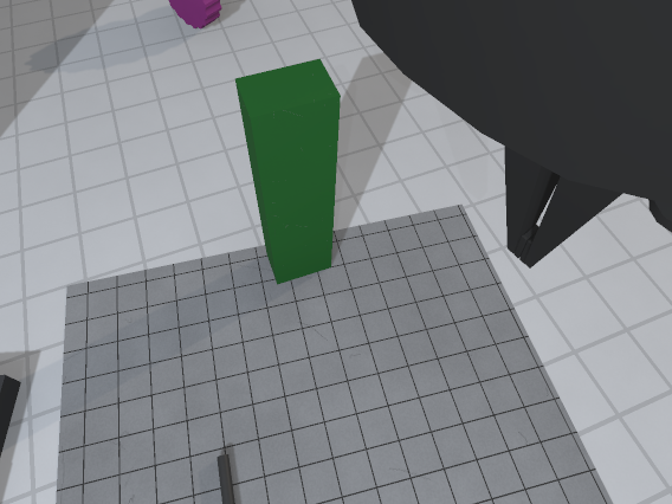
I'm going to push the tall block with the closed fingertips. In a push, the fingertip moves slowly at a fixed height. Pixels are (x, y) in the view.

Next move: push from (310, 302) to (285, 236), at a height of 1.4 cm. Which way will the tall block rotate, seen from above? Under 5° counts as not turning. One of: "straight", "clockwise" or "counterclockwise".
clockwise
